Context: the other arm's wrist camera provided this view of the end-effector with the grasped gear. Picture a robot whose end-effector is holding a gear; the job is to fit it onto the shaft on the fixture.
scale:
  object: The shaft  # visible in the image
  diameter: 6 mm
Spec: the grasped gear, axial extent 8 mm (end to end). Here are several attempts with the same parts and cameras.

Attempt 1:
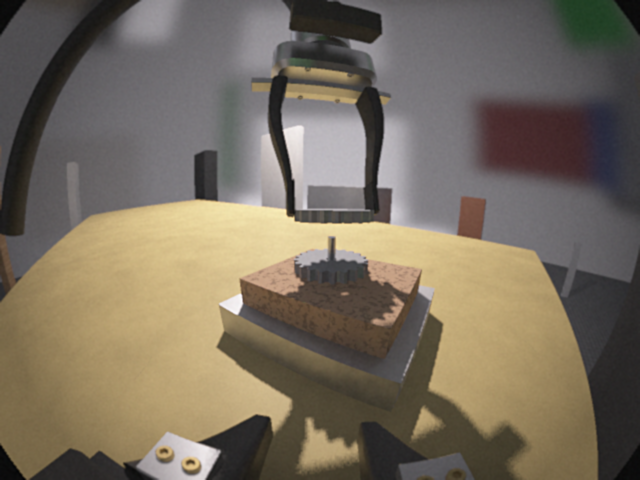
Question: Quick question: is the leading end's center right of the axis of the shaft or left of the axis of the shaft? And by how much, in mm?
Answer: right, 1.1 mm

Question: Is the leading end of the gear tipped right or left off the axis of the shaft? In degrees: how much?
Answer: right, 1°

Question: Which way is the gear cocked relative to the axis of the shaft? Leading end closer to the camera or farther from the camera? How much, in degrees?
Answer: closer, 6°

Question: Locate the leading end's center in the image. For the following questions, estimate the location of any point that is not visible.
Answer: [333, 221]

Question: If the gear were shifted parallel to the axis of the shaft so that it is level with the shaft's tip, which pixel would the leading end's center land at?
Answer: [333, 238]

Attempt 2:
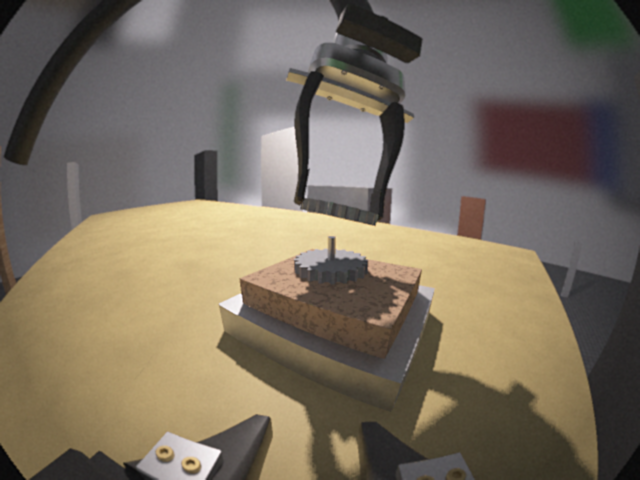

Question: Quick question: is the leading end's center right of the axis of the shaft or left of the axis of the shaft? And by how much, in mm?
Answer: right, 3.8 mm

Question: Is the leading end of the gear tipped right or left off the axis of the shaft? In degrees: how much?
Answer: left, 11°

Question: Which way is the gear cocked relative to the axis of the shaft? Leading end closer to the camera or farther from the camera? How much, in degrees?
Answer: closer, 9°

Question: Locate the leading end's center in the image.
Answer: [337, 217]

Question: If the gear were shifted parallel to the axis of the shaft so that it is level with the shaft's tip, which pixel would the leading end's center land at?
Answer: [337, 236]

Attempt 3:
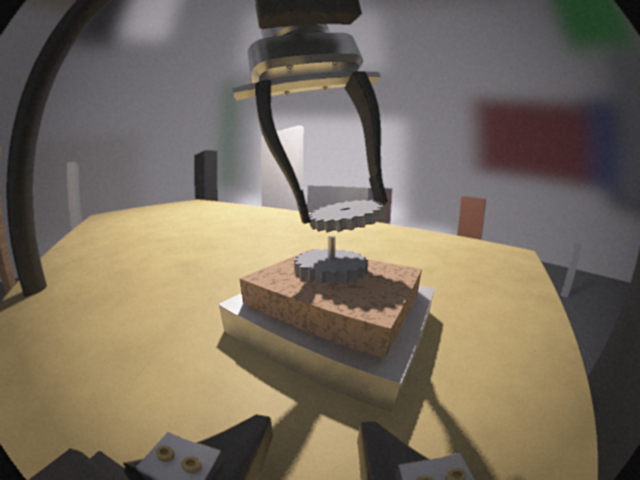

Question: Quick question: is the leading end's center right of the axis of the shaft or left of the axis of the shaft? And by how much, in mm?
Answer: right, 10.2 mm

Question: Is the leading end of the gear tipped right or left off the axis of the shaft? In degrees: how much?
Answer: right, 11°

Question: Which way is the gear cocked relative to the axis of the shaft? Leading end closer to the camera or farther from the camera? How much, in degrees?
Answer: farther, 6°

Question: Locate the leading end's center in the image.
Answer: [347, 219]

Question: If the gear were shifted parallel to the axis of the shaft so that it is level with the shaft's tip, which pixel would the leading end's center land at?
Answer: [346, 235]
